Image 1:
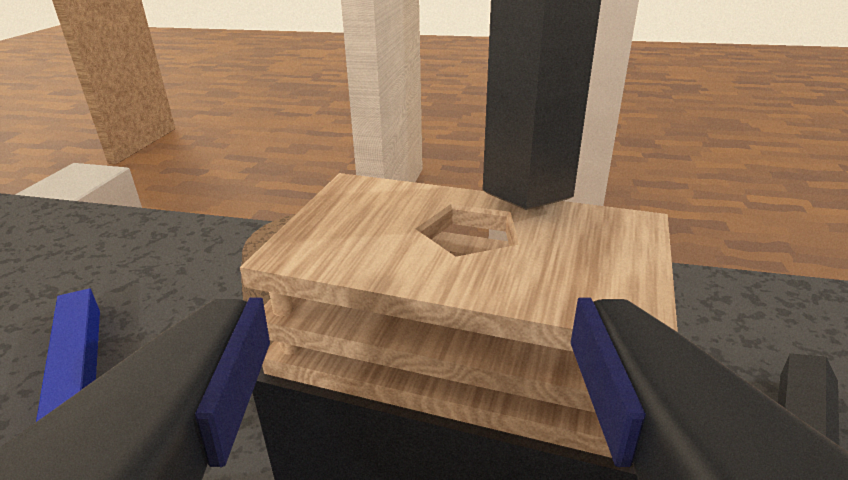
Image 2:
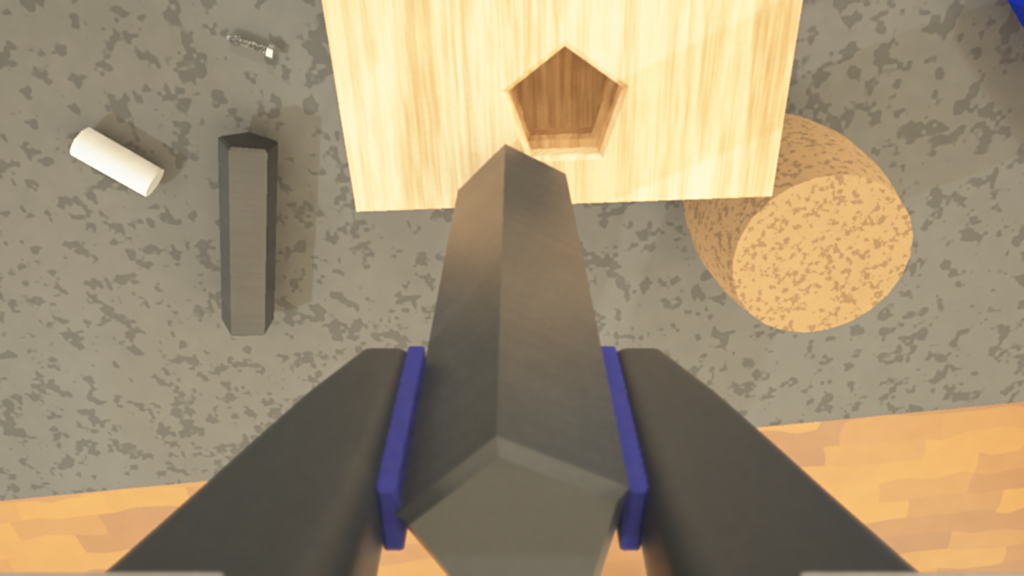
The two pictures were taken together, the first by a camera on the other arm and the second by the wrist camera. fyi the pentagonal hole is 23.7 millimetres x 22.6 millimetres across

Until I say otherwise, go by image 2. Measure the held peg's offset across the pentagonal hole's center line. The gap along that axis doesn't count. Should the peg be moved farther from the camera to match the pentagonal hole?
No
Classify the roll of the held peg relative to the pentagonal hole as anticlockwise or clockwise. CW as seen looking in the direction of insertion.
anticlockwise
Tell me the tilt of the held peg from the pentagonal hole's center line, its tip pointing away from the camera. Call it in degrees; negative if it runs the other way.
0
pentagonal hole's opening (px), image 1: (470, 228)
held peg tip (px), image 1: (527, 191)
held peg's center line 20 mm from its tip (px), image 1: (534, 118)
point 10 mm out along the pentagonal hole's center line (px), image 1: (471, 191)
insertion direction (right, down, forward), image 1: [0.02, 0.85, 0.53]
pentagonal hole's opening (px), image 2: (565, 109)
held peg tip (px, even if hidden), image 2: (514, 196)
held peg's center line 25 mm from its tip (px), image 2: (514, 247)
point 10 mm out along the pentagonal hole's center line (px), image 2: (568, 122)
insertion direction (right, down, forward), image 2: [0.00, -0.49, 0.87]
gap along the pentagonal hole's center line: 3.4 mm
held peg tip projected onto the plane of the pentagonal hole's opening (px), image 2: (514, 190)
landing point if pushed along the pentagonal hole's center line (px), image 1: (526, 202)
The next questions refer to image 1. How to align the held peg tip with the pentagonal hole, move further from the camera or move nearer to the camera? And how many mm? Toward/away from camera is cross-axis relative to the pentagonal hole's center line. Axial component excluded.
15.4 mm nearer
